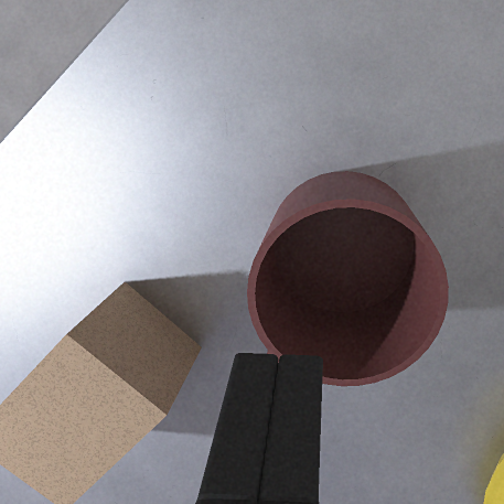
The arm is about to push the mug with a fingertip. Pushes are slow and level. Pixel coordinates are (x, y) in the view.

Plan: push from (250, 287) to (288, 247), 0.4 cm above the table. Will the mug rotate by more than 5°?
Yes.
